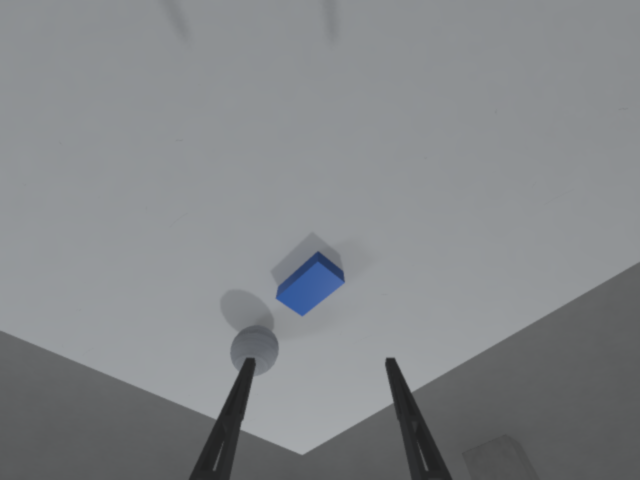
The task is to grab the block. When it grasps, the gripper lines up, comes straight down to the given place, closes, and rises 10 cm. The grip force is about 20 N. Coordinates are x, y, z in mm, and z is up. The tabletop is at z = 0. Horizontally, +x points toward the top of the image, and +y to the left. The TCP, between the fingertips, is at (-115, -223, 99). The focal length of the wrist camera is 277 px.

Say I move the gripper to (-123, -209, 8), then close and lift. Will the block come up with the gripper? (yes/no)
no

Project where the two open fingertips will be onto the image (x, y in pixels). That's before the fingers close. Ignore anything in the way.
(262, 264) and (341, 264)

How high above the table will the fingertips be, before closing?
8 mm

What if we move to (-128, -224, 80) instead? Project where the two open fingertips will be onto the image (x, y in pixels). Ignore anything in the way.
(266, 346) and (377, 346)

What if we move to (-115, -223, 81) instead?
(262, 330) and (378, 330)
